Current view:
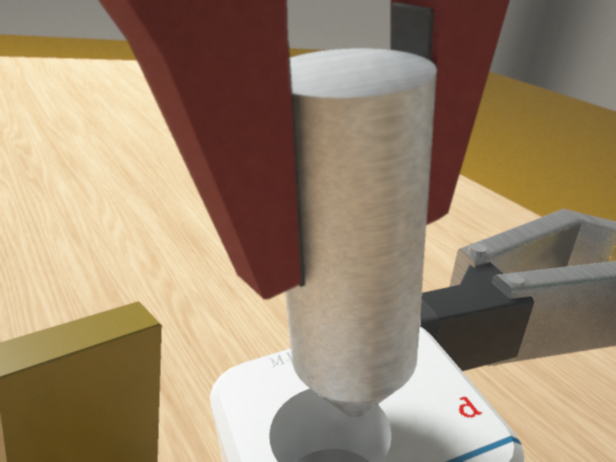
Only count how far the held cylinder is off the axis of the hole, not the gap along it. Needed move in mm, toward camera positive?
3.2 mm
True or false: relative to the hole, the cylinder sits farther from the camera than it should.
True
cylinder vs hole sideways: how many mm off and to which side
4.2 mm, right
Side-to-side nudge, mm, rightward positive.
-4.2 mm
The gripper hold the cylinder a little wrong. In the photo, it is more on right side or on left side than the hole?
Right side
